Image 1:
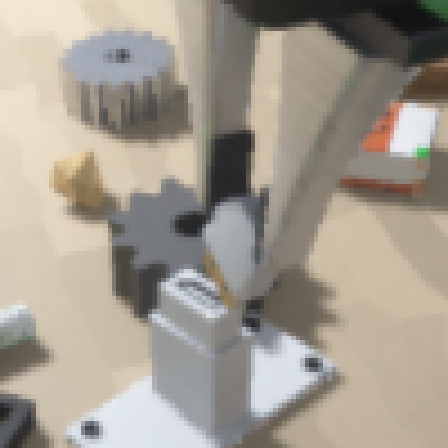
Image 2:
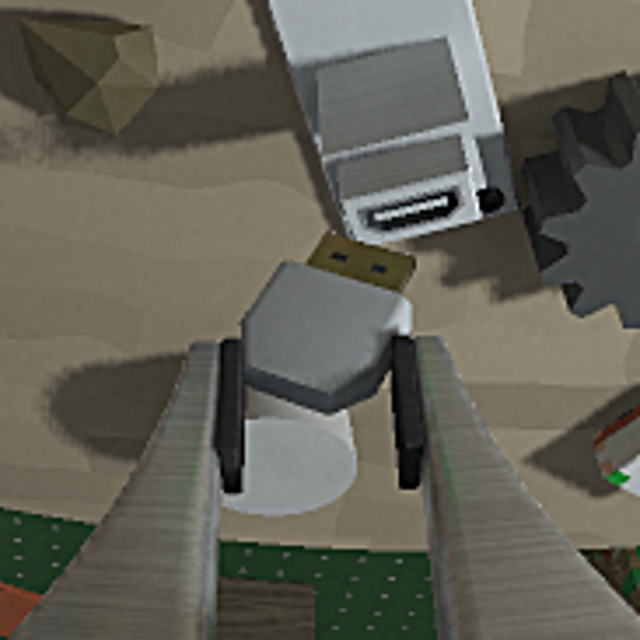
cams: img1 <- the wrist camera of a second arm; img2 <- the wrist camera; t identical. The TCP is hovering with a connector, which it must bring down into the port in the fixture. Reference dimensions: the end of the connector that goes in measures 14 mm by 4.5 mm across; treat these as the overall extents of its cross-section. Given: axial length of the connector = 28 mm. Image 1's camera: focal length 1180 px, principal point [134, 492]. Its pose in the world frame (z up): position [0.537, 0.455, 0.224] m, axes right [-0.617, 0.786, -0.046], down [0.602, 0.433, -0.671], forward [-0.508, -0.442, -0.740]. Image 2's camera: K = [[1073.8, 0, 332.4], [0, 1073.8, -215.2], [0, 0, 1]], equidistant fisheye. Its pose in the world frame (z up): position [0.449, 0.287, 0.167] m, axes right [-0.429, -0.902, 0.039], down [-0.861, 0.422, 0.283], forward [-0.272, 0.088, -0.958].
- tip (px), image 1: [221, 283]
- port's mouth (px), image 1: [200, 293]
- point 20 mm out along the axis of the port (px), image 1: [200, 225]
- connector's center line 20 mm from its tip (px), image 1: [249, 238]
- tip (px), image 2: [371, 253]
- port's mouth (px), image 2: [412, 212]
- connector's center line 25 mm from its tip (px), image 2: [296, 377]
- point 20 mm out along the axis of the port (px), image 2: [426, 302]
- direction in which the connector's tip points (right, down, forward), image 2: [0.41, -0.35, 0.84]
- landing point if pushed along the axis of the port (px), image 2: [368, 225]
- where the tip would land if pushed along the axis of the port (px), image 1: [221, 304]
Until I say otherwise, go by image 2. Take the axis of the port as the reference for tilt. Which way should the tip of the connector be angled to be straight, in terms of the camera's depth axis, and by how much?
Away from the camera, 2.7°
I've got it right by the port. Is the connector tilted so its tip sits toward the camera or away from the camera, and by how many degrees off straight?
Tip toward the camera, 2.7°
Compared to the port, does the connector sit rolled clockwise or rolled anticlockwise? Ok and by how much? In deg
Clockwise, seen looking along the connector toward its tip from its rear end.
clockwise, 14.5 degrees
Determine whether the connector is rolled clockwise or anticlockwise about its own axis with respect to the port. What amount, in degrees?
clockwise, 14.5 degrees
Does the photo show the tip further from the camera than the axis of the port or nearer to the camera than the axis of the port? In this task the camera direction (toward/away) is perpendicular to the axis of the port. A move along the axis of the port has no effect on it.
further
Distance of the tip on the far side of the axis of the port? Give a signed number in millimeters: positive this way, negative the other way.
+1.4
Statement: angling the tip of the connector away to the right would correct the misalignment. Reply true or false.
false
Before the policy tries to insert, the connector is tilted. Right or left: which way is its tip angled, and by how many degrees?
Right, 27.1 degrees
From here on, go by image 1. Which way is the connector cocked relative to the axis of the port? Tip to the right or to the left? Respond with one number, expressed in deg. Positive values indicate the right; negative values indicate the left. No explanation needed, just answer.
-17.7
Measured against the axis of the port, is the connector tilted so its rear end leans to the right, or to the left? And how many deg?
right, 17.7 degrees
